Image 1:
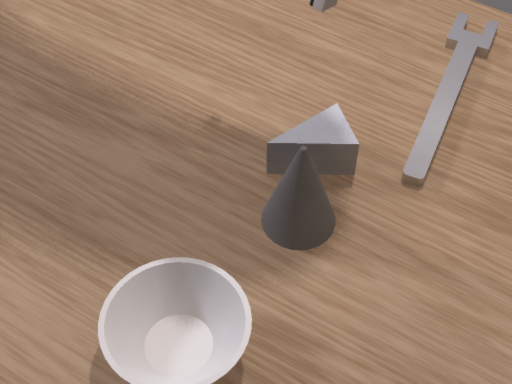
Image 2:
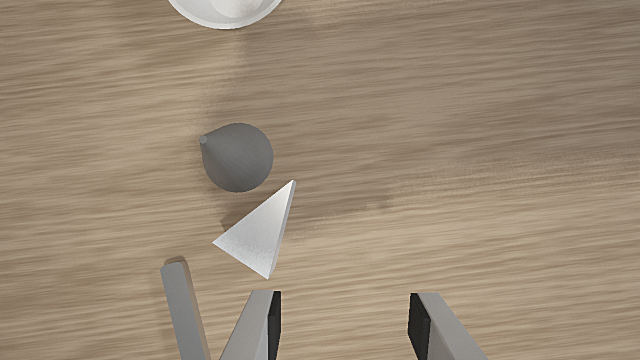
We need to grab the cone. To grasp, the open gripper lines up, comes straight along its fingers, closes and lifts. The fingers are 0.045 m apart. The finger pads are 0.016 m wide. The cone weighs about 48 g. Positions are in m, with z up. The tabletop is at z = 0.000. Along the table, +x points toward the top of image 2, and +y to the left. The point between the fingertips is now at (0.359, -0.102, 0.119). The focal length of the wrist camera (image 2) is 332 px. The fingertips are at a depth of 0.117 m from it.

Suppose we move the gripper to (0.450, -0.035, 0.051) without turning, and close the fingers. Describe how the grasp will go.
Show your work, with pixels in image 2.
Open fingertips: (178, 108) and (257, 109)
Their height above the table: 0.051 m
Way in: clear.
Between the pads: nothing. They close 0.004 m to the side of it.
Answer: The fingers miss it, and close on air.
